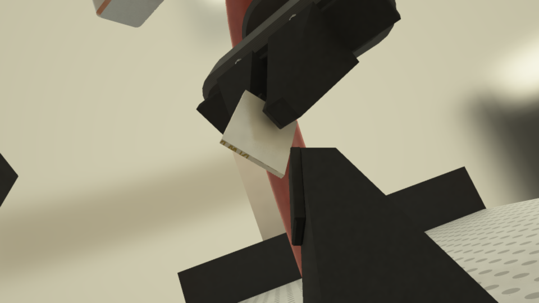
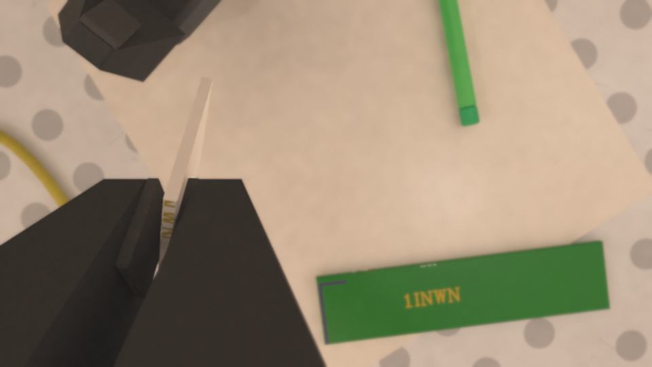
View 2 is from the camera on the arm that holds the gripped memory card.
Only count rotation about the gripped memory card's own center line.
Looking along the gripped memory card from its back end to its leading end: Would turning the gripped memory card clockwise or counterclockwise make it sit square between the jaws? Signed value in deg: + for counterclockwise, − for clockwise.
18
